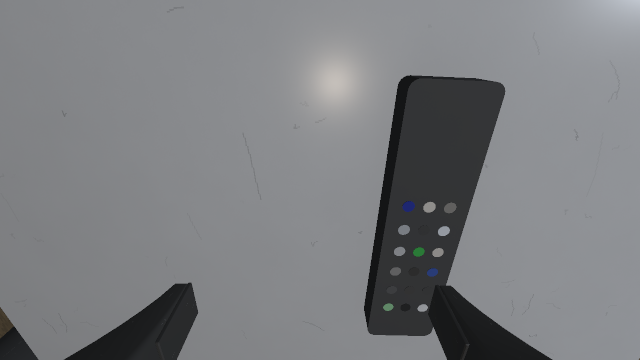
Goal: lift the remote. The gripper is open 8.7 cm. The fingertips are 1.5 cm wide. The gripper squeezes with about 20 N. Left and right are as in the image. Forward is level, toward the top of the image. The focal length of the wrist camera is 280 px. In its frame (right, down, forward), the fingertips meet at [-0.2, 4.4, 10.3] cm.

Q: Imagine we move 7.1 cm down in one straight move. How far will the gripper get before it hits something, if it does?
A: About 6.3 cm

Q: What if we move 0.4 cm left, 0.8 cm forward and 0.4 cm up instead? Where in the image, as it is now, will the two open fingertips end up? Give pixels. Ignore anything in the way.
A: [174, 289] and [426, 292]

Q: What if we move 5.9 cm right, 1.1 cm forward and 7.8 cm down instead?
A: [340, 181] and [483, 183]

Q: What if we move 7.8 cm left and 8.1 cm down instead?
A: [121, 195] and [260, 197]

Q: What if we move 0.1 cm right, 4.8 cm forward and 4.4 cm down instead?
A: [216, 136] and [414, 139]

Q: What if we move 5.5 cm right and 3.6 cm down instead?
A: [338, 237] and [516, 239]

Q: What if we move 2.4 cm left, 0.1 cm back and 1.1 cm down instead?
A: [146, 276] and [361, 278]

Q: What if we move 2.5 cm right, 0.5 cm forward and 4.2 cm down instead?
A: [277, 222] and [451, 224]
